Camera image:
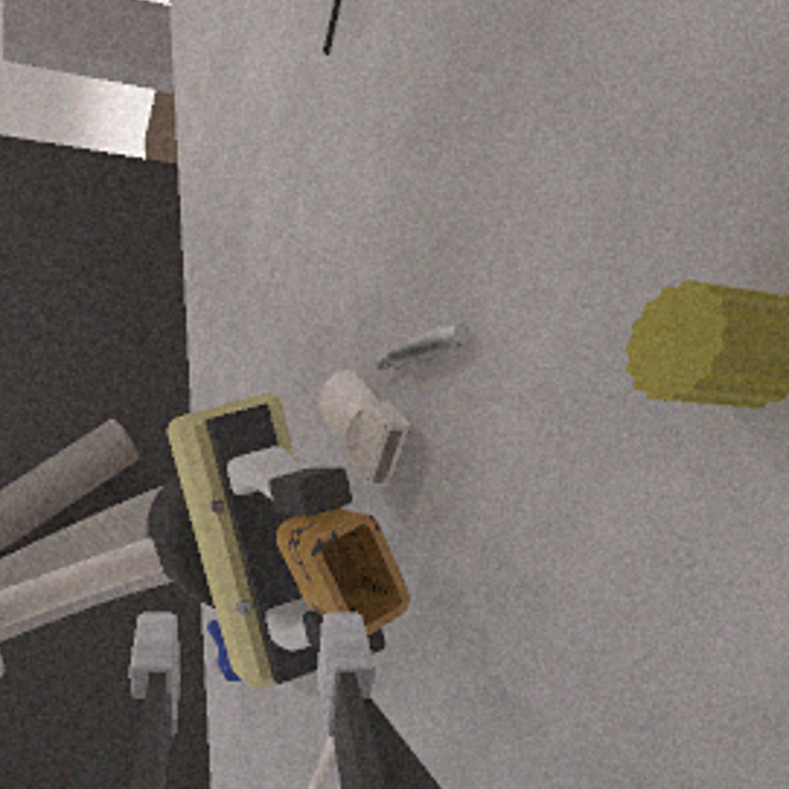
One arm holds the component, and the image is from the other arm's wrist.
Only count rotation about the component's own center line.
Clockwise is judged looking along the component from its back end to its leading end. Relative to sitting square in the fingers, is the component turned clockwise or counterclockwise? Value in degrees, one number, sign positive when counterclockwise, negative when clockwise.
-13
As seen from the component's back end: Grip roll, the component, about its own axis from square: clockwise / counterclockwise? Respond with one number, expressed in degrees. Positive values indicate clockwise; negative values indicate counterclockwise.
13
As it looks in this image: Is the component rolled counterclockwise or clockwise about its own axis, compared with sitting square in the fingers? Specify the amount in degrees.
13 degrees counterclockwise
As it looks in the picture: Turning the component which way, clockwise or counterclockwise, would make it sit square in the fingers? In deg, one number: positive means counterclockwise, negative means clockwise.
-13
